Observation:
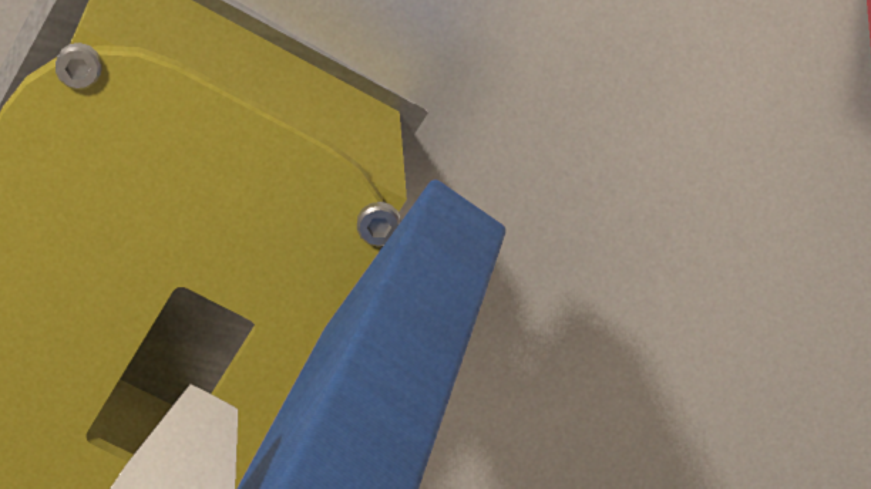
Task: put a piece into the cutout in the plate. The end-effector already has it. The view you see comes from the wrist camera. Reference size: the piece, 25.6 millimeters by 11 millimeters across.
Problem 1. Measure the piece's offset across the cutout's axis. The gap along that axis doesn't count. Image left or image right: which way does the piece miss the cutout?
Image right
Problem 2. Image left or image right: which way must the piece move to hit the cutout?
Image left
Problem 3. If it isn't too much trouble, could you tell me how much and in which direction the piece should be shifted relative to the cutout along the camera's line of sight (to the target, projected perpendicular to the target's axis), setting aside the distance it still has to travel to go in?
18.2 mm away from the camera
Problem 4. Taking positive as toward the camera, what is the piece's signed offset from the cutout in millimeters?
+18.2 mm
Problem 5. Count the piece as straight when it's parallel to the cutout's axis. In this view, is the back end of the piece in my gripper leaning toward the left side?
Yes
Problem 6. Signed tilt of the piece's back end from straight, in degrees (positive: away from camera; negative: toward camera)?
-5°
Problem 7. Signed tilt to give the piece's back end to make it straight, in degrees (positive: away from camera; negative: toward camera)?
+5°
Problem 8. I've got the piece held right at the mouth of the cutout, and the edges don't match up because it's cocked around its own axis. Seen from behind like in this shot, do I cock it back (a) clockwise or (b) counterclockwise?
b
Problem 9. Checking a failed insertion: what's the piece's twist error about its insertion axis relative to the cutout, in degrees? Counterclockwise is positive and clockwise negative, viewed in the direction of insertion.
-2°
